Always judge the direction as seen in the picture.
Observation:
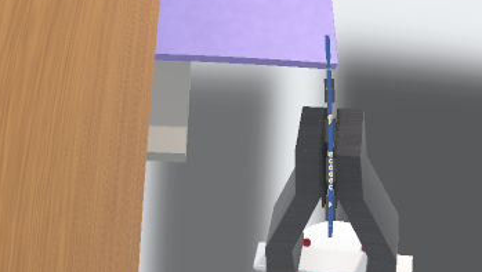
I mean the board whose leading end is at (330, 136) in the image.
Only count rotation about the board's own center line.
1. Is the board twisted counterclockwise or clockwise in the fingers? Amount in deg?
counterclockwise, 4 degrees

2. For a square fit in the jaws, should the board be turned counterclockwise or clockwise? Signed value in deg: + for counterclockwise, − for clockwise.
-4
